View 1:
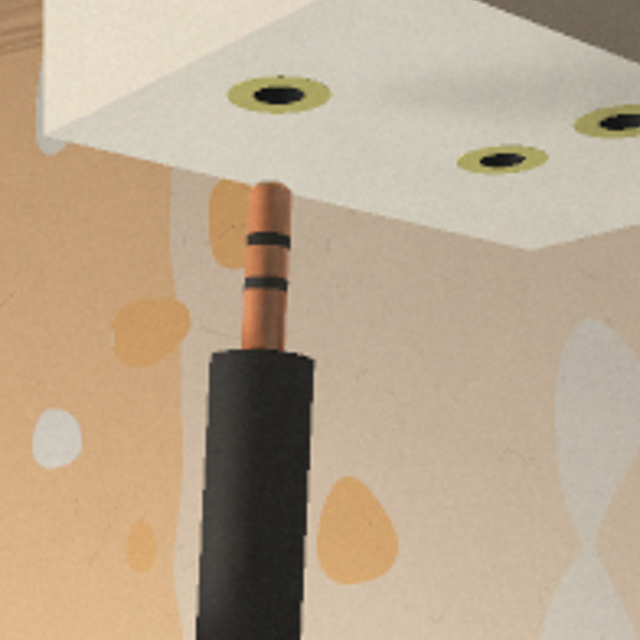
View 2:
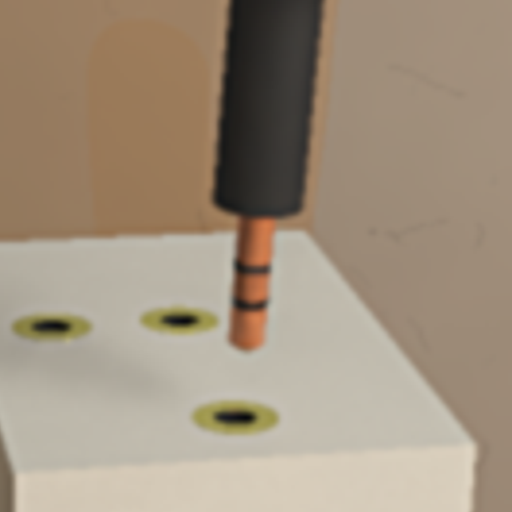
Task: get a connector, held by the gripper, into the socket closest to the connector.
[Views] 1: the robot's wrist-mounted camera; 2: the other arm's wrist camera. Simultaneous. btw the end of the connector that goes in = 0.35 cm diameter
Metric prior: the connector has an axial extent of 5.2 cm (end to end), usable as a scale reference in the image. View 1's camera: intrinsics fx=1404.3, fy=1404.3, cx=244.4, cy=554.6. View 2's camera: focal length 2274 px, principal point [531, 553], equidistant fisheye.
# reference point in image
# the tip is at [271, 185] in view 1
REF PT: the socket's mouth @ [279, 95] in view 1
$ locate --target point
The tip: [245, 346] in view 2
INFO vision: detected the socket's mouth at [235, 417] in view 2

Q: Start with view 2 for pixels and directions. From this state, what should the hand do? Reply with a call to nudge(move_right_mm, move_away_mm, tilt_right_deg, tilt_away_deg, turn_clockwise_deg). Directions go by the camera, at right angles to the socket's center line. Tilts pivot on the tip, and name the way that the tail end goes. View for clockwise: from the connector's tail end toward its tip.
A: nudge(-0.7, 0.2, -2, 2, 0)
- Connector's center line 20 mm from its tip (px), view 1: [258, 433]
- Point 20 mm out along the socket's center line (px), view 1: [279, 342]
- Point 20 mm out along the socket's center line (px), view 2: [243, 214]
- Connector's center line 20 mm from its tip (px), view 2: [263, 141]
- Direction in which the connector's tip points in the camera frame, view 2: [-0.13, 0.88, 0.45]
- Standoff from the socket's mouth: 7.2 mm
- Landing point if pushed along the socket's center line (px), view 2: [243, 418]
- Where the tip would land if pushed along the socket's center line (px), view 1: [271, 96]
